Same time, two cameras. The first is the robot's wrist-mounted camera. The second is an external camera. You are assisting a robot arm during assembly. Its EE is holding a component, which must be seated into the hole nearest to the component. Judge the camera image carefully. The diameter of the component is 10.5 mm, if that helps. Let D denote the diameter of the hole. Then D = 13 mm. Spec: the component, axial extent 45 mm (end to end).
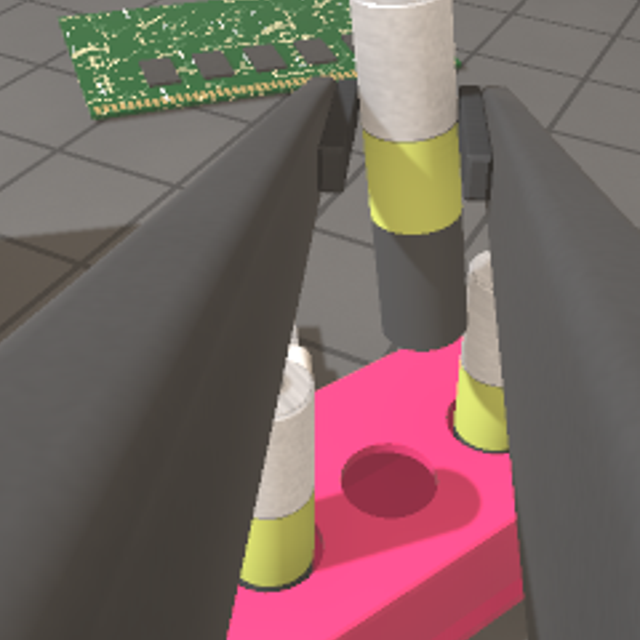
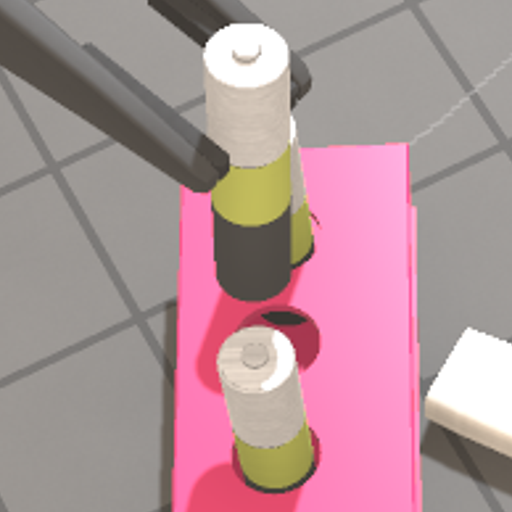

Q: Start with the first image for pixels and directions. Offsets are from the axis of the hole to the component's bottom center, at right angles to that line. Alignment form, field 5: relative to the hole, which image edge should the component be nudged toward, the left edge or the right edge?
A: Left edge
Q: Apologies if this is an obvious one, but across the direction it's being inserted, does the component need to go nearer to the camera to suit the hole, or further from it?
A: nearer
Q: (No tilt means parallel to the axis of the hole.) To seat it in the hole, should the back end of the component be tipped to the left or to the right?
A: right
